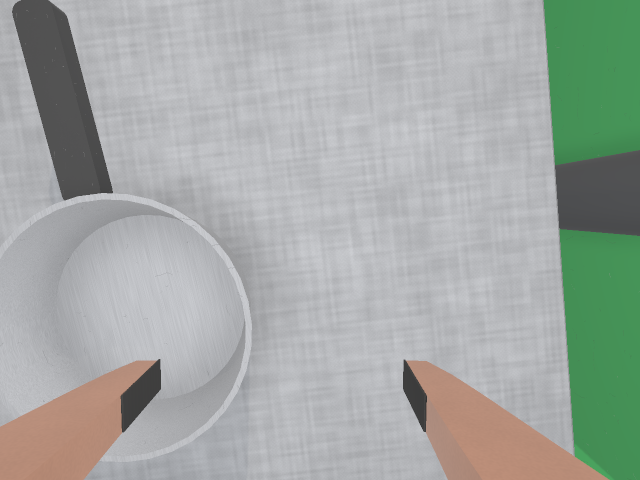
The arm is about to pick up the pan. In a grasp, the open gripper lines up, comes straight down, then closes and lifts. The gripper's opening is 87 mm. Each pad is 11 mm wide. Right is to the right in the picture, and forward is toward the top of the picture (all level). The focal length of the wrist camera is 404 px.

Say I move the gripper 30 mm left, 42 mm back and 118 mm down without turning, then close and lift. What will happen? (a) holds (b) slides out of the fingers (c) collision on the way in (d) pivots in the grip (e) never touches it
d

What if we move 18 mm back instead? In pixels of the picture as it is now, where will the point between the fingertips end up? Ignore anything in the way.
[282, 422]

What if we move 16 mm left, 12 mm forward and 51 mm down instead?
[258, 306]

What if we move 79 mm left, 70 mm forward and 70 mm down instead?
[140, 186]

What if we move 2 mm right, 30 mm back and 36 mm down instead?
[294, 404]

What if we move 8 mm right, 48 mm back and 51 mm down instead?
[307, 426]

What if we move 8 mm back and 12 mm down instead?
[285, 380]

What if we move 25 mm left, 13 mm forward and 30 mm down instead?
[230, 315]
